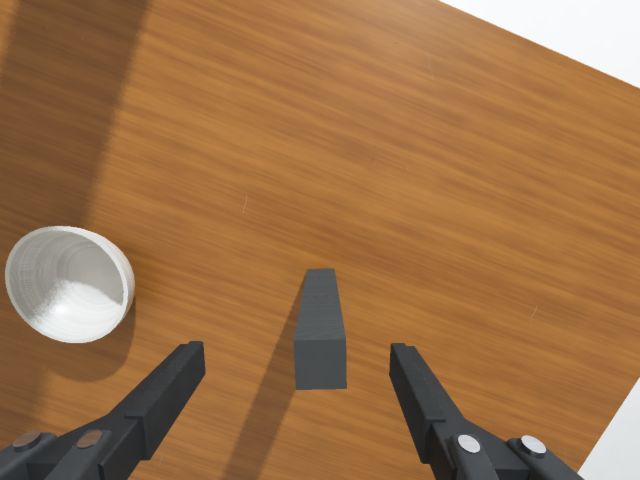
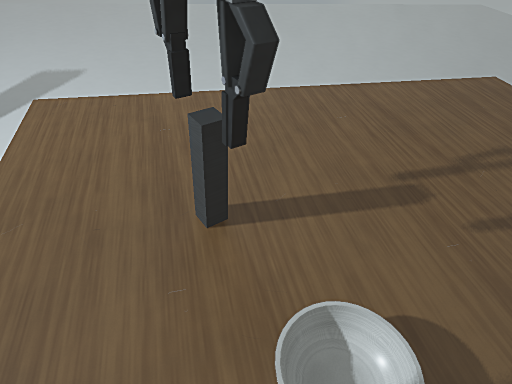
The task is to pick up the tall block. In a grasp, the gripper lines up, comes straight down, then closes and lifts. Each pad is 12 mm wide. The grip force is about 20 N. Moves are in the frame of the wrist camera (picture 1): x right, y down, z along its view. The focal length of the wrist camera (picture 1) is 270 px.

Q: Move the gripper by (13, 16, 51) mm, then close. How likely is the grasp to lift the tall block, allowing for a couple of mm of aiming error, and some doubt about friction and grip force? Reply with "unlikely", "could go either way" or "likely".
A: could go either way

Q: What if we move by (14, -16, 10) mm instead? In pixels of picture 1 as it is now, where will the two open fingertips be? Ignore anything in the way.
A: (245, 311) and (414, 313)

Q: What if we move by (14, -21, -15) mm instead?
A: (226, 318) and (440, 320)

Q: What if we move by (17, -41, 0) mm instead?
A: (246, 258) and (431, 259)

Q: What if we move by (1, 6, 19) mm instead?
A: (224, 352) and (382, 354)

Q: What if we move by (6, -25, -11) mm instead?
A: (210, 303) and (414, 304)

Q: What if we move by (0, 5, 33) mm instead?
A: (231, 339) and (373, 340)

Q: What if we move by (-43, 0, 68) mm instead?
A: (183, 313) and (297, 313)

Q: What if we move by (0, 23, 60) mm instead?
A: (245, 352) and (365, 353)
